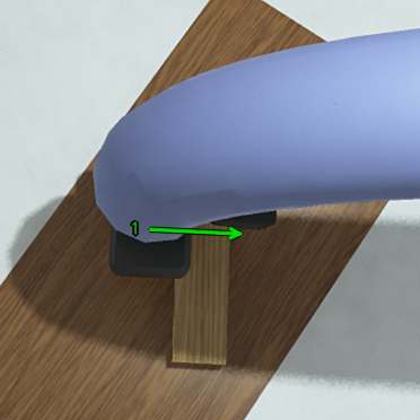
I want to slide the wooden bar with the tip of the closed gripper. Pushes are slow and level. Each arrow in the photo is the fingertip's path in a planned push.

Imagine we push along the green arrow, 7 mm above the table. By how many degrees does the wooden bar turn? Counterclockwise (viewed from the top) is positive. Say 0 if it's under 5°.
-40
